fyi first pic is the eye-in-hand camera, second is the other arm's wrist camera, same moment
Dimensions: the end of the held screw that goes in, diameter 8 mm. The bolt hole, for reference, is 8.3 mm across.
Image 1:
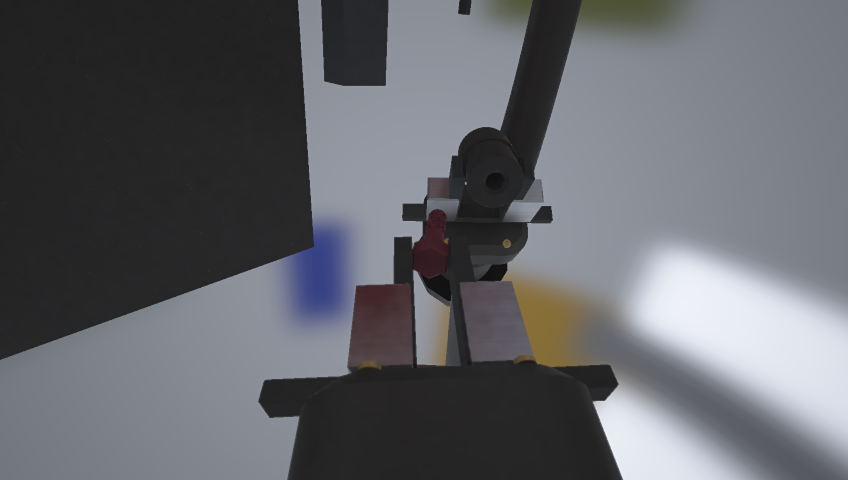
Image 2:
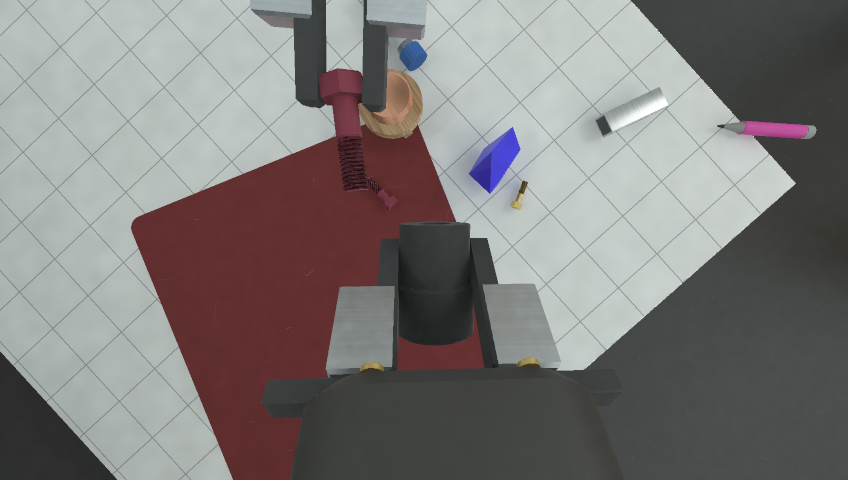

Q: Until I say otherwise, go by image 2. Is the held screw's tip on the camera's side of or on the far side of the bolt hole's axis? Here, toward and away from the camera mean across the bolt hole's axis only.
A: camera's side
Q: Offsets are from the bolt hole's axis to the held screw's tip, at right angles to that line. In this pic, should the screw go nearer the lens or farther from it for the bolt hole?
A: Farther
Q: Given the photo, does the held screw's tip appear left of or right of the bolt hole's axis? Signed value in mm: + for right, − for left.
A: -25.5
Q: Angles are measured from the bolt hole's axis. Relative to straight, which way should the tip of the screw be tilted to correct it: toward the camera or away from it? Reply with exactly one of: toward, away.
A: away
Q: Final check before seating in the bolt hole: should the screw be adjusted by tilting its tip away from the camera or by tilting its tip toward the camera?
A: It should be adjusted by tilting its tip 2° away from the camera.
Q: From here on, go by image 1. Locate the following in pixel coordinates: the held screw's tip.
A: (437, 216)
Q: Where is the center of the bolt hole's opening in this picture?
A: (495, 182)
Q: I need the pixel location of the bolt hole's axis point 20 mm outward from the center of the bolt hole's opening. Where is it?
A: (503, 203)
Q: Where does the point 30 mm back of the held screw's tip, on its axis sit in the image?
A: (430, 255)
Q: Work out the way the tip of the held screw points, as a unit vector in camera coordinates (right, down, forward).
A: [0.10, -0.50, 0.86]
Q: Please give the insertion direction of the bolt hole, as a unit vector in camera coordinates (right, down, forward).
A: [0.00, -0.53, 0.85]
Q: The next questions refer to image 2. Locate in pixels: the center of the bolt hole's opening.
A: (434, 223)
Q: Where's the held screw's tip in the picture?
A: (355, 192)
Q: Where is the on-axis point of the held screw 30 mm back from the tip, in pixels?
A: (343, 93)
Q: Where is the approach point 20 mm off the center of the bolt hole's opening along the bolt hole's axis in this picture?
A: (434, 165)
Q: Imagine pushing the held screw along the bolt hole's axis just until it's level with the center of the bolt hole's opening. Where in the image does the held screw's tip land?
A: (356, 226)
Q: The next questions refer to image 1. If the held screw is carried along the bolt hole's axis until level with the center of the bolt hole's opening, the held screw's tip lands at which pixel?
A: (437, 205)
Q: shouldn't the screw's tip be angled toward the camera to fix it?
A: yes
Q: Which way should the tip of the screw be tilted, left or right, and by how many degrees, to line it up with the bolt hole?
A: Left, 5 degrees
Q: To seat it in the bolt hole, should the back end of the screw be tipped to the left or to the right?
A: right
